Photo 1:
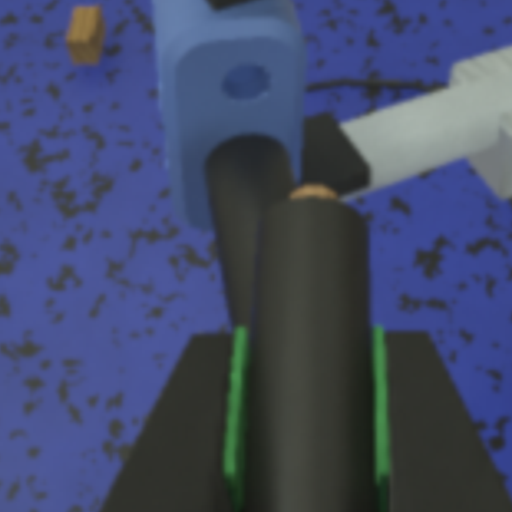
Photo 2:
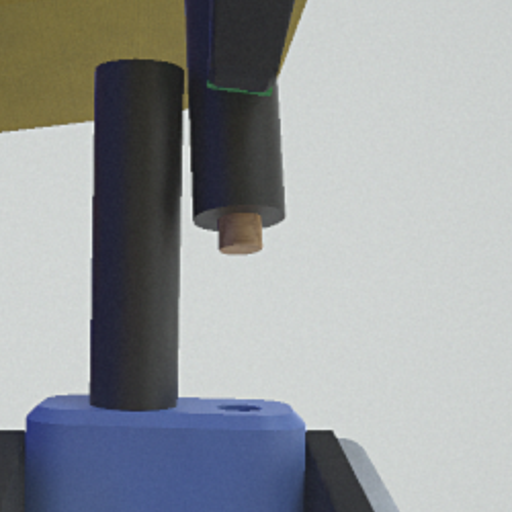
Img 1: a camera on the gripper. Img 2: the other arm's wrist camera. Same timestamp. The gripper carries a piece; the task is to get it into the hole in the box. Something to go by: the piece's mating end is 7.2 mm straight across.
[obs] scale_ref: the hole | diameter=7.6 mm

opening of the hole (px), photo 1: (246,83)
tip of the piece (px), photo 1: (313,202)
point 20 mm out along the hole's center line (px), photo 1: (266,171)
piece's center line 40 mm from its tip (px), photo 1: (310,475)
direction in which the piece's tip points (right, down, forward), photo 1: [-0.04, -0.82, 0.57]
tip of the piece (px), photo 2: (240,249)
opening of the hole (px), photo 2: (238,407)
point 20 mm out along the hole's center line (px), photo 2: (241,290)
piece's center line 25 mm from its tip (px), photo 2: (233,106)
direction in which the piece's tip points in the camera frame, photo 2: [0.03, 0.98, -0.18]
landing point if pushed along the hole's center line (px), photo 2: (237,412)
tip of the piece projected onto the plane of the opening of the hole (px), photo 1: (280,83)
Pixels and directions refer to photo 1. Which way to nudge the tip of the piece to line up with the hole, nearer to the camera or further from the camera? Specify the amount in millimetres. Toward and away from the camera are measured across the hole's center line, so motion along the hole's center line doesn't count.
nearer, 2 mm
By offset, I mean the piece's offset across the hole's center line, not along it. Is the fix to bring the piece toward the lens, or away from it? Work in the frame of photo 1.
Toward the lens, 2 mm.
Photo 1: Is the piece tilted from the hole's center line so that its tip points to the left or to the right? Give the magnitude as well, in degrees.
right, 13°
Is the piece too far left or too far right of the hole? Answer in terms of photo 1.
right
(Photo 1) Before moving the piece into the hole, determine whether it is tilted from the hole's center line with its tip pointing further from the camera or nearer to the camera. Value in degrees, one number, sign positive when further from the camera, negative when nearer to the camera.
-1
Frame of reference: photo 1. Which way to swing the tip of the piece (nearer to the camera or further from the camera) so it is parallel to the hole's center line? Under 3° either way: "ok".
ok
